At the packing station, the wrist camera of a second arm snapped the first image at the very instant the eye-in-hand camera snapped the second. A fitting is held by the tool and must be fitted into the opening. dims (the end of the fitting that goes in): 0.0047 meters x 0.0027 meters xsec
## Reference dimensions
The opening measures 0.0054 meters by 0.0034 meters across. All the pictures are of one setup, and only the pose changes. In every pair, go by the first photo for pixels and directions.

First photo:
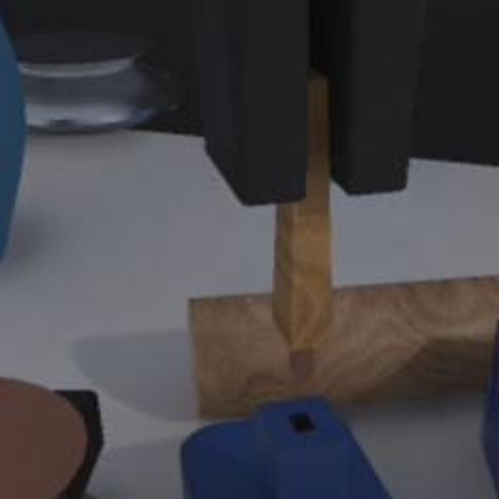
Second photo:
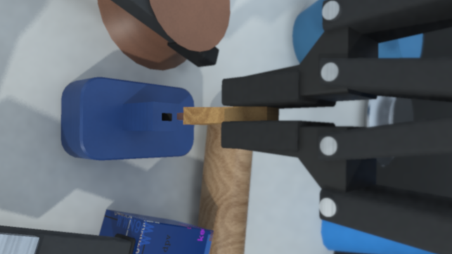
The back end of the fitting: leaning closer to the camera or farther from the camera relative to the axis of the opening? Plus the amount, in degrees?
0 degrees
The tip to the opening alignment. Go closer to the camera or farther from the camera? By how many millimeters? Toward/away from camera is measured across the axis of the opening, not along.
0 mm
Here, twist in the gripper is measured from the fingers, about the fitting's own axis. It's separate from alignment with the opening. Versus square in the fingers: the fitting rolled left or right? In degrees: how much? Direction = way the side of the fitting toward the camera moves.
0 degrees
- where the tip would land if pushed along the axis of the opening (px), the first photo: (301, 421)
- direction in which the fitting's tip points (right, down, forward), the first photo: [-0.01, 0.83, 0.55]

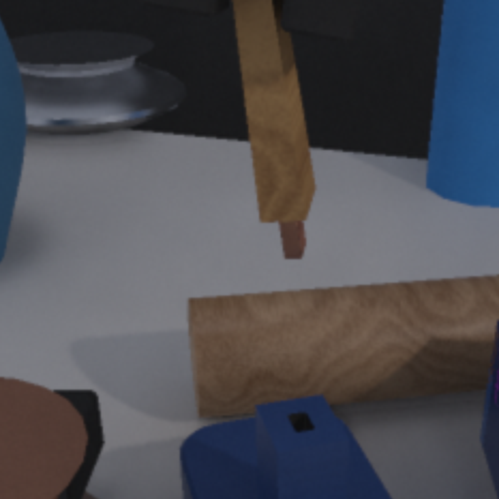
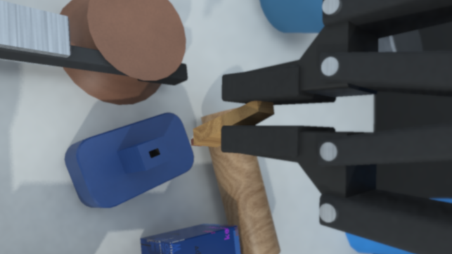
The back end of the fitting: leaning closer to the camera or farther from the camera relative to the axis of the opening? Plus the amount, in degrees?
closer, 4 degrees
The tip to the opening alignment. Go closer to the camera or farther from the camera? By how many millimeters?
closer, 4 mm
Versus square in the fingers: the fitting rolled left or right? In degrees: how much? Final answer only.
left, 6 degrees
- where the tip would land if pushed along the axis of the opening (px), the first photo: (295, 409)
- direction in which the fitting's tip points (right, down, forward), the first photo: [0.12, 0.78, 0.61]

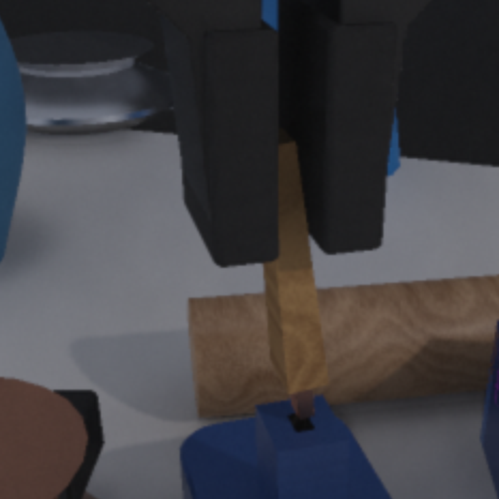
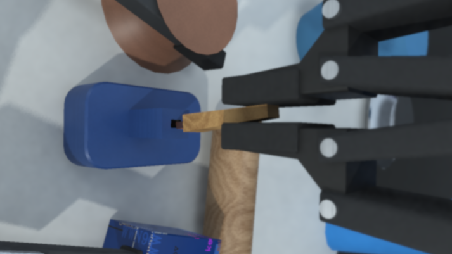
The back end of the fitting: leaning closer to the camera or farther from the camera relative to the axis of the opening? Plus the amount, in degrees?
closer, 2 degrees
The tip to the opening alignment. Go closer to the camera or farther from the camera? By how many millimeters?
closer, 1 mm
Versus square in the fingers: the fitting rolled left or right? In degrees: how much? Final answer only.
0 degrees
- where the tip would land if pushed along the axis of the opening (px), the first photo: (303, 417)
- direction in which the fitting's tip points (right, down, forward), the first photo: [0.09, 0.81, 0.58]

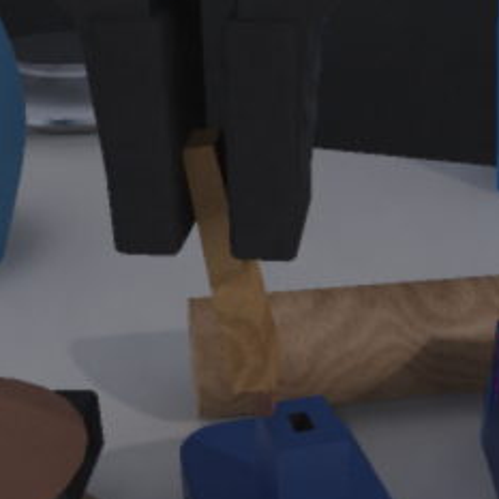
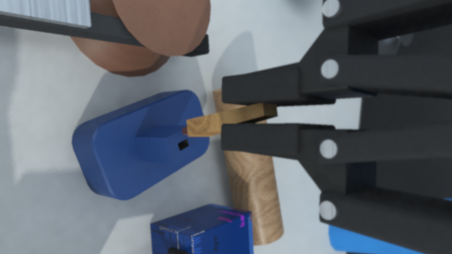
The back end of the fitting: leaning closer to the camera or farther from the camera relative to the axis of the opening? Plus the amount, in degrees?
closer, 4 degrees
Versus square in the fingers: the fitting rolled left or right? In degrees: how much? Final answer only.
0 degrees
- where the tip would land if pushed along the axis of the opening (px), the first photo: (267, 421)
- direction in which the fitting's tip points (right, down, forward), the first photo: [0.16, 0.78, 0.60]
